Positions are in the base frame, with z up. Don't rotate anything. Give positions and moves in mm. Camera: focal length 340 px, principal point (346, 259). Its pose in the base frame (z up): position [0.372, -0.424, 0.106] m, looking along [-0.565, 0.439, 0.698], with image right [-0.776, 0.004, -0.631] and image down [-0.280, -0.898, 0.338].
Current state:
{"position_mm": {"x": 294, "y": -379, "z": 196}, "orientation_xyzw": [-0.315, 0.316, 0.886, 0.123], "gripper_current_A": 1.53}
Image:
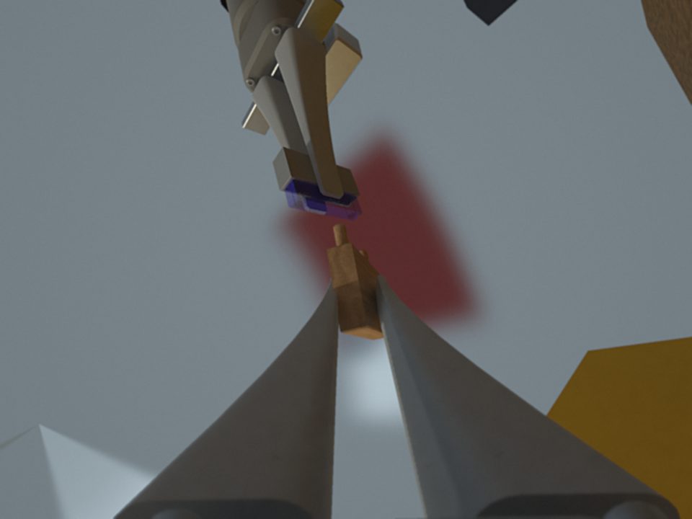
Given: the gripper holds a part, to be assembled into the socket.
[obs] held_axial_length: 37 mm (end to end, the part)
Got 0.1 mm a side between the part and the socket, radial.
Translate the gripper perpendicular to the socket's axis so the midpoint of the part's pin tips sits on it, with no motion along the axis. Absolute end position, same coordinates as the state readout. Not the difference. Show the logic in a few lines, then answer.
Now at {"x": 294, "y": -379, "z": 196}
Move by {"x": -9, "y": -1, "z": 16}
x: 294 - 9 = 285
y: -379 - 1 = -380
z: 196 + 16 = 212
Final answer: {"x": 285, "y": -380, "z": 212}
